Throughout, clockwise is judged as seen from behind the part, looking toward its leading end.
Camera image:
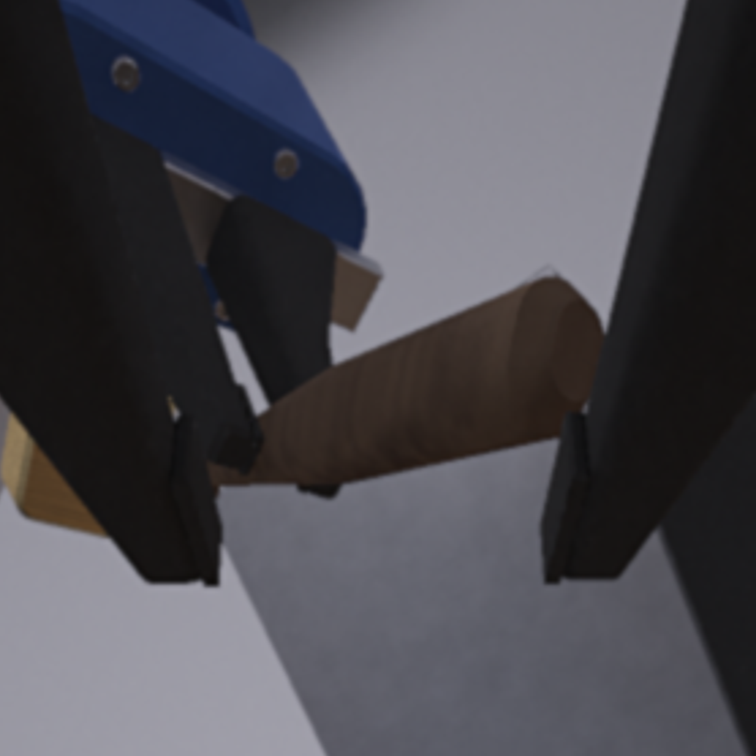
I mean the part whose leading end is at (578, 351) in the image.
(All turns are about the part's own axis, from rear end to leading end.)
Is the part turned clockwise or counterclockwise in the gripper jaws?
counterclockwise
